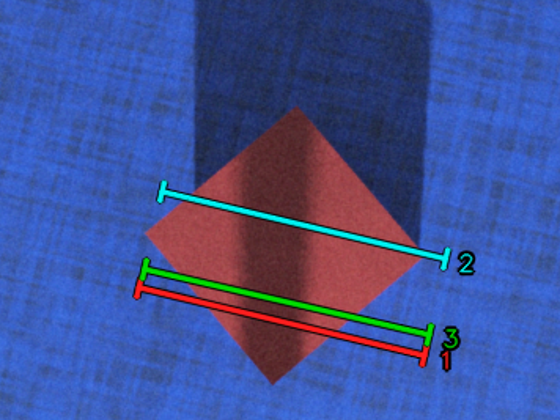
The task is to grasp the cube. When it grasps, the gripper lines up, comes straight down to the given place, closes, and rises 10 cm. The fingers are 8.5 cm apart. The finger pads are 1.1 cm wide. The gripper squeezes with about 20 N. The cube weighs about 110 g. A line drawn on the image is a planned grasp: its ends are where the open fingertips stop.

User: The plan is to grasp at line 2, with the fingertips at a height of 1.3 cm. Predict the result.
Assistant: It's held firmly, and lifts cleanly.
